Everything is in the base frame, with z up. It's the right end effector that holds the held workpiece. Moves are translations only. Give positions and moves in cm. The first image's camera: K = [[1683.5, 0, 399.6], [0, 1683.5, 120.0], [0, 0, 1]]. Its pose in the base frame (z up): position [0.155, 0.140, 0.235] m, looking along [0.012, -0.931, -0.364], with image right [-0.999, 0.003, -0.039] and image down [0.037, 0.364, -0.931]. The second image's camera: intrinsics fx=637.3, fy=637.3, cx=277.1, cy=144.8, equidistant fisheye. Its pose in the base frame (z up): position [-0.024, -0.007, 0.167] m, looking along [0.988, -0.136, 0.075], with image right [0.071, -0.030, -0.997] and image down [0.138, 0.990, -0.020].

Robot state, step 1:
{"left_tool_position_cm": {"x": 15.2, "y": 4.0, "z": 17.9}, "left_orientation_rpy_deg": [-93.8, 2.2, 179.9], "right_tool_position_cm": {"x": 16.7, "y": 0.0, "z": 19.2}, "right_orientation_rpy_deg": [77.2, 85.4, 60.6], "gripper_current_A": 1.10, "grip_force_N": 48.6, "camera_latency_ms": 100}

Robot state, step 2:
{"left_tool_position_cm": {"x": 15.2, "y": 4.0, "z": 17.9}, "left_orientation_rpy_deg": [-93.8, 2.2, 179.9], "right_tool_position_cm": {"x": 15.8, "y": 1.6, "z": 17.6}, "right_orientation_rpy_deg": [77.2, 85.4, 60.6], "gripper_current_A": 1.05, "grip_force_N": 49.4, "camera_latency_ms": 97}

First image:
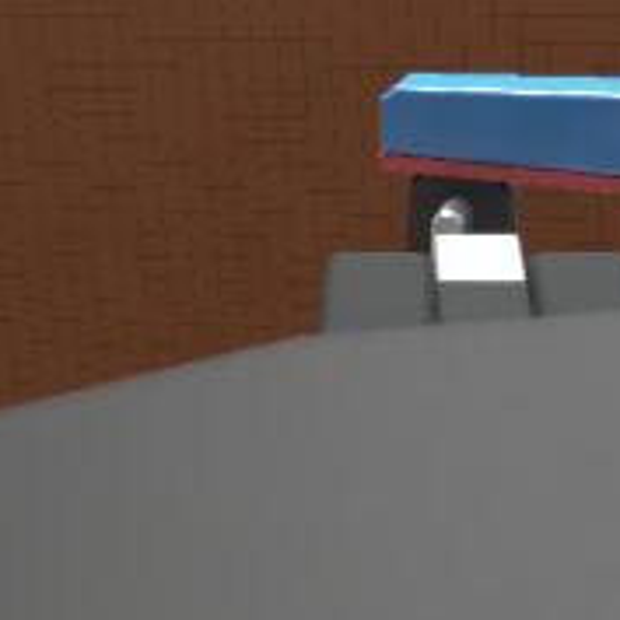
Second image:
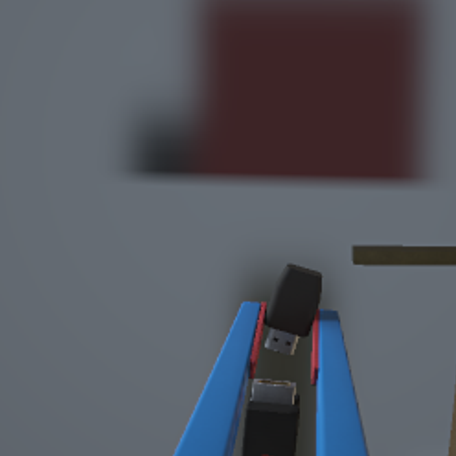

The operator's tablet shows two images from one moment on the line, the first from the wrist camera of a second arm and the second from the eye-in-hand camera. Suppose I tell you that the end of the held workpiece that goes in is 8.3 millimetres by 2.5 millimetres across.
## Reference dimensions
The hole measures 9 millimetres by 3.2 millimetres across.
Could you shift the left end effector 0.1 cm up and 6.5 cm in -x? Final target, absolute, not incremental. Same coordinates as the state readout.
{"x": 8.7, "y": 4.0, "z": 18.0}
